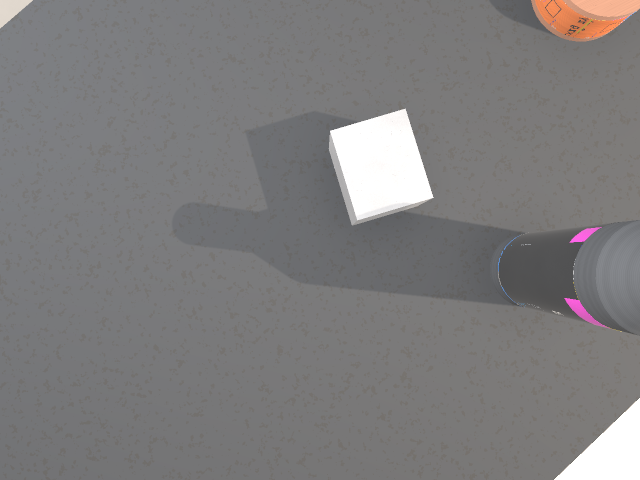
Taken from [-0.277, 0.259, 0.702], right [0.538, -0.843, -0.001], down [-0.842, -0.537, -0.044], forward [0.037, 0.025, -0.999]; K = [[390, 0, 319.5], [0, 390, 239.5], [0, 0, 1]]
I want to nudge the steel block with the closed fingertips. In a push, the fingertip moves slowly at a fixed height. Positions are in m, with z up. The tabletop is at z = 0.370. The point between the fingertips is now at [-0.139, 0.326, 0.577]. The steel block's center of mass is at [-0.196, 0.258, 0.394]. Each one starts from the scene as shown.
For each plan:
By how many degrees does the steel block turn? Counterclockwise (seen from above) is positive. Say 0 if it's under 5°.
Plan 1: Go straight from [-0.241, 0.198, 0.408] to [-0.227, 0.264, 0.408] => -27
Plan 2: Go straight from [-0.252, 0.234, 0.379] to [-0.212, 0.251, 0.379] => 0
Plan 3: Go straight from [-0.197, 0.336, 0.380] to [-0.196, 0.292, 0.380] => 0
